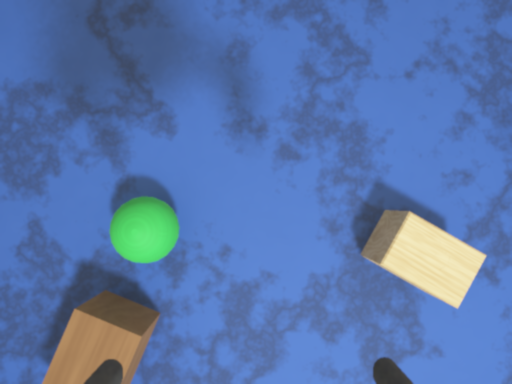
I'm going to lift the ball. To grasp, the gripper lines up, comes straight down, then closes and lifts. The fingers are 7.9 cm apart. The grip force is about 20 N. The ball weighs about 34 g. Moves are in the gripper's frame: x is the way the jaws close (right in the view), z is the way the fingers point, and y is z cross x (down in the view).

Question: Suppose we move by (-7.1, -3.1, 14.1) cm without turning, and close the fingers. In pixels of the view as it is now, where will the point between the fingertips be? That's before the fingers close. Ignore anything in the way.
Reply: (149, 235)

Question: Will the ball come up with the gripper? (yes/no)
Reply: yes
